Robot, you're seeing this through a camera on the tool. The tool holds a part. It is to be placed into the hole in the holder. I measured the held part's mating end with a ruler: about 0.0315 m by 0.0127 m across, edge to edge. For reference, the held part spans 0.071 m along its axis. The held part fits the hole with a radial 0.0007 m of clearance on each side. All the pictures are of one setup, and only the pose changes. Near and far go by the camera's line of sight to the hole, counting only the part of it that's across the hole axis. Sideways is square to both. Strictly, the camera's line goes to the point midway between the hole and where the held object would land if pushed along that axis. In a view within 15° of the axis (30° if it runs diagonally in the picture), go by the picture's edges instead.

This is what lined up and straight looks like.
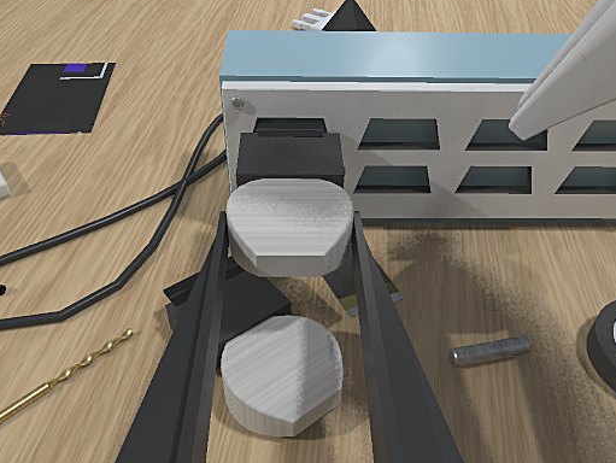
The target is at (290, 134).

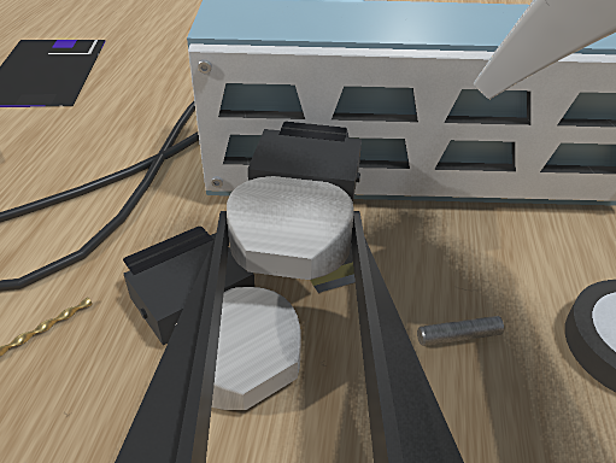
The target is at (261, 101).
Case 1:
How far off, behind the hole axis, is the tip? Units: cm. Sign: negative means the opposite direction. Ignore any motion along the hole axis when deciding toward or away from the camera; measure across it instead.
+1.17
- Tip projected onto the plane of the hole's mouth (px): (315, 133)

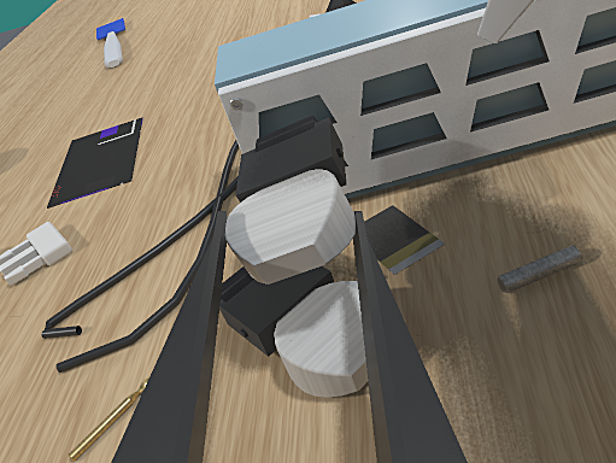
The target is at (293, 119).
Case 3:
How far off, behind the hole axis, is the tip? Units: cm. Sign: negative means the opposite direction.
+0.11
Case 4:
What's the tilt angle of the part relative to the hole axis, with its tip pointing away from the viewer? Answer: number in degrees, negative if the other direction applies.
-2
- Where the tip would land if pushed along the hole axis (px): (289, 121)

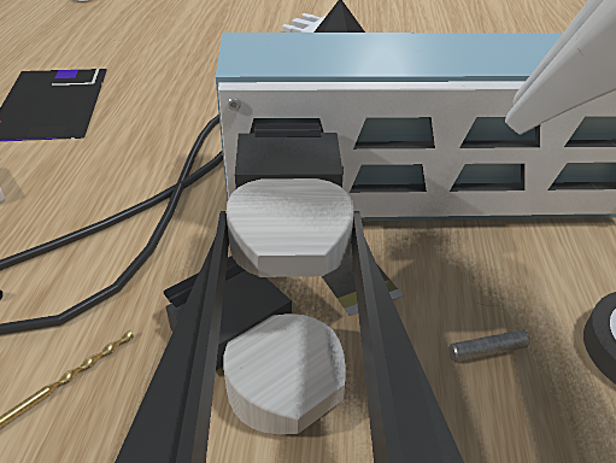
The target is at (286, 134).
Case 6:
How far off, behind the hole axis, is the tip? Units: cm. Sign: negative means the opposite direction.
-0.07
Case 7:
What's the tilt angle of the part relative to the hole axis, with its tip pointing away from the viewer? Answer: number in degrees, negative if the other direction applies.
-1
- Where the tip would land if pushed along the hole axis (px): (287, 132)

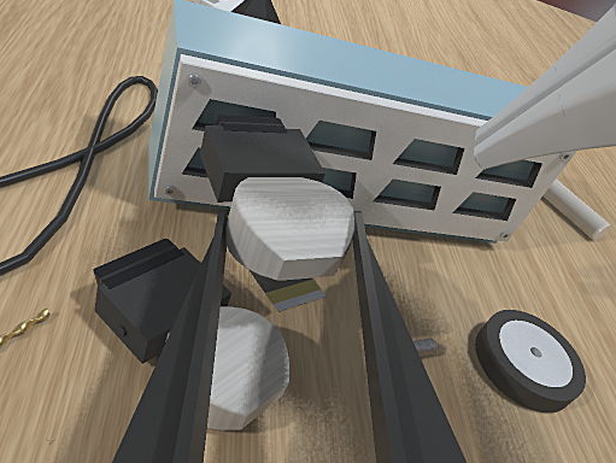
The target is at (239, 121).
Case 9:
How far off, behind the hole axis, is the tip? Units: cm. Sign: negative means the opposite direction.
+0.10
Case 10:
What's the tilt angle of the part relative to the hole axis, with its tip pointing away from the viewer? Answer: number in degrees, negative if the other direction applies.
-4
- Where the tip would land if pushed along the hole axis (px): (244, 122)

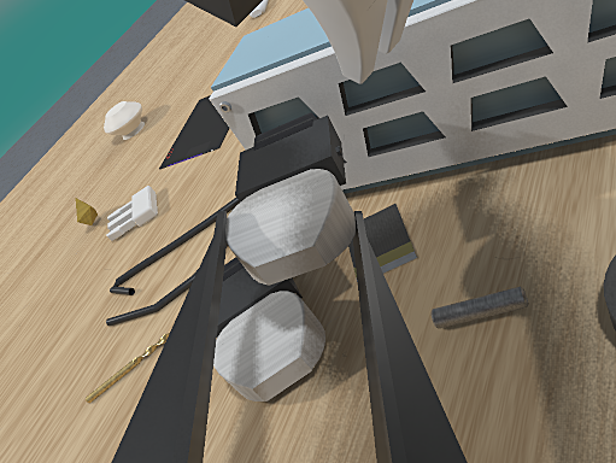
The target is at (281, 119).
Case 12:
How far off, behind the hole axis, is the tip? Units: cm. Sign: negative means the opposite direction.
-0.69
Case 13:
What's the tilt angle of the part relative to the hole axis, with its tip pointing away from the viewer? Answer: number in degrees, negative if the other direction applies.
+13
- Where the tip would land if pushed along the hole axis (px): (300, 114)

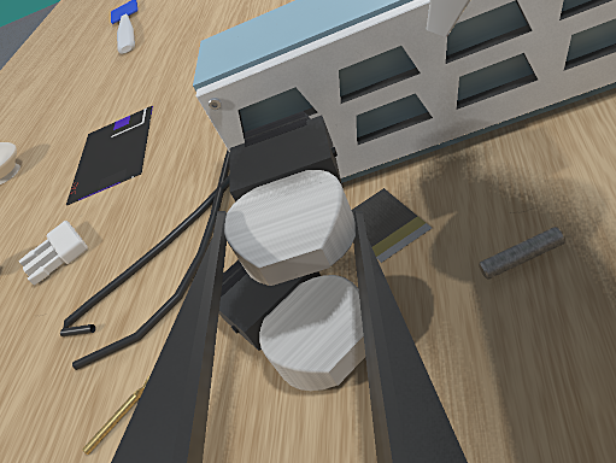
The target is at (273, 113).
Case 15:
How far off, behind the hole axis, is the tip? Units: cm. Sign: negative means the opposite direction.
-0.11
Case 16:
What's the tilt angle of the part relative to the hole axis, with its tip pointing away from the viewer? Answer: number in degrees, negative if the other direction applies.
-1
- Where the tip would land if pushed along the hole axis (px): (279, 110)

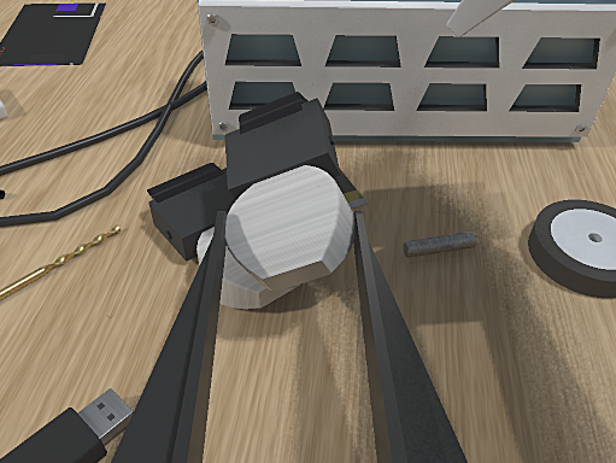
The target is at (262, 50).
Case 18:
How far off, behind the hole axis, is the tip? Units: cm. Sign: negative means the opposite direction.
+0.19
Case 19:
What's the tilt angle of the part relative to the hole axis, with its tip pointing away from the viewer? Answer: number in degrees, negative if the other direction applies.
-10
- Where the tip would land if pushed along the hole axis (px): (277, 55)
